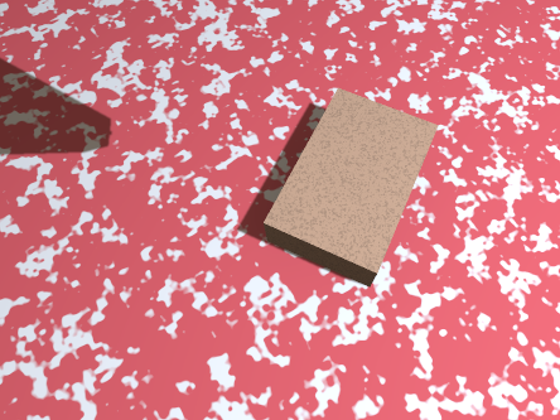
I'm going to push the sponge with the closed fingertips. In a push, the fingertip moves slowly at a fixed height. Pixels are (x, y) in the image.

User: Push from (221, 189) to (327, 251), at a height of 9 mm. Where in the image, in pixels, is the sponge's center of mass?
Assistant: (353, 183)

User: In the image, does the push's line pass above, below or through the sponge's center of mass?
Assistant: Below it

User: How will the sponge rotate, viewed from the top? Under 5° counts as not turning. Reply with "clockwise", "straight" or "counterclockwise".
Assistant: counterclockwise
